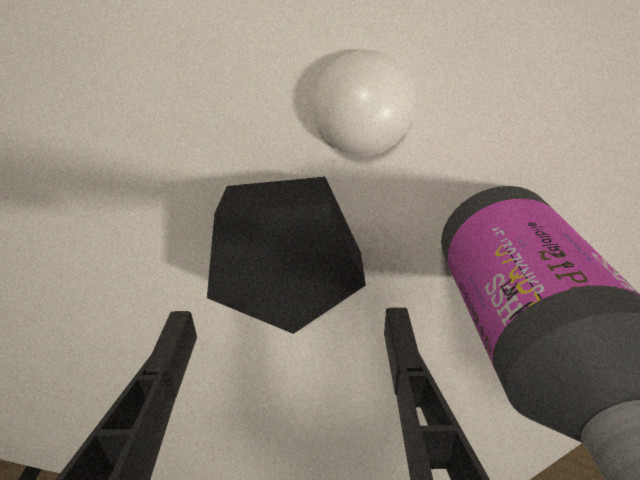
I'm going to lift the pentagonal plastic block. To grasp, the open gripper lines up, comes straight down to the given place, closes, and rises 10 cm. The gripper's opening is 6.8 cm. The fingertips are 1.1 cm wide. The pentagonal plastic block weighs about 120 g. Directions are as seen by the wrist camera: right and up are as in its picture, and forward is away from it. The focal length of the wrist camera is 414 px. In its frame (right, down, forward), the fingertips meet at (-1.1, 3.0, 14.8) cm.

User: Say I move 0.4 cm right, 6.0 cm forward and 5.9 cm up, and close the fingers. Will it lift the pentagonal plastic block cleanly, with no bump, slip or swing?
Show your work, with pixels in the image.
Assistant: Open fingertips: (239, 182) and (374, 179)
Their height above the table: 0.4 cm
Way in: a finger hits the pentagonal plastic block at (216, 217).
Answer: No
